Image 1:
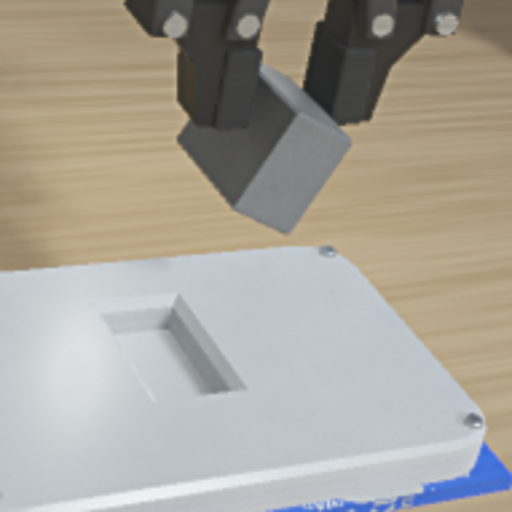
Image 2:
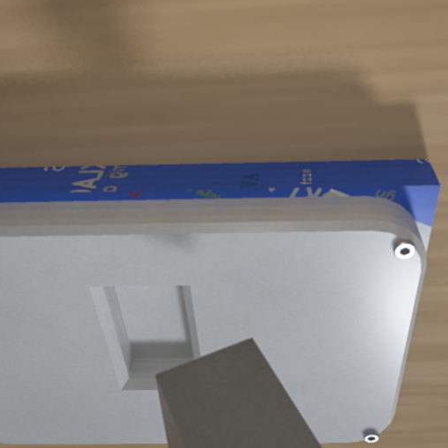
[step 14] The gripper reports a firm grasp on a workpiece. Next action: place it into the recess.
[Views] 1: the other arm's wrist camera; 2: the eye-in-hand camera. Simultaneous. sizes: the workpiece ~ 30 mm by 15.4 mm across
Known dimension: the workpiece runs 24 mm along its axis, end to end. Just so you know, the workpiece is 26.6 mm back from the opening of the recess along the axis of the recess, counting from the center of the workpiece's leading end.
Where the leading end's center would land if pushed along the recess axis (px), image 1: (208, 296)
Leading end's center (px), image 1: (230, 188)
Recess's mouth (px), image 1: (166, 344)
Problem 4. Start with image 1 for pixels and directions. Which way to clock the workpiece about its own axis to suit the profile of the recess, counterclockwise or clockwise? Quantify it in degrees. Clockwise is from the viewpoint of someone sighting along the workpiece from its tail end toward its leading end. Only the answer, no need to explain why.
2° counterclockwise
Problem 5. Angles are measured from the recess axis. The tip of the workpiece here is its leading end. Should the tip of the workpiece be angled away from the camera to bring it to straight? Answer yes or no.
yes
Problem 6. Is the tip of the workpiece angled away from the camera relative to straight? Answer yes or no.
no
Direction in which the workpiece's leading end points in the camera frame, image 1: [-0.56, 0.80, 0.21]
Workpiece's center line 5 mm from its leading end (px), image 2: (221, 438)
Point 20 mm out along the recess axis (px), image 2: (135, 426)
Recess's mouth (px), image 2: (152, 342)
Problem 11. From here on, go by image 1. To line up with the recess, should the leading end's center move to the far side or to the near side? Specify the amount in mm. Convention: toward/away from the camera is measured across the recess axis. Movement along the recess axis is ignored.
20.8 mm to the near side
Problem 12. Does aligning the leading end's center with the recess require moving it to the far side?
No
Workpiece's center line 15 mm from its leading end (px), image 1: (270, 128)
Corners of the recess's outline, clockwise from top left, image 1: (101, 305), (173, 298), (234, 384), (159, 394)
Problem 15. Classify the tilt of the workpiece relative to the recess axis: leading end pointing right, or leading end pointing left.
Left
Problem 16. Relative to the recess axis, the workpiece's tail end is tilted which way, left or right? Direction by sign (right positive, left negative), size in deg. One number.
23
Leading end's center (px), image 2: (209, 413)
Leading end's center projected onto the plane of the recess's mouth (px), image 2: (220, 294)
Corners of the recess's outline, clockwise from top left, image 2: (101, 293), (181, 292), (196, 384), (127, 385)
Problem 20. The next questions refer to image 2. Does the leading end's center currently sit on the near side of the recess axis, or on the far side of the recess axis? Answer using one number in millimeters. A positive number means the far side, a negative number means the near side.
-17.9
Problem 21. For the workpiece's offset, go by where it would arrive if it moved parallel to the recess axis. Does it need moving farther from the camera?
Yes.
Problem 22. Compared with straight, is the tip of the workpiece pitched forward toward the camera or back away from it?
The tip is pitched back away from the camera.
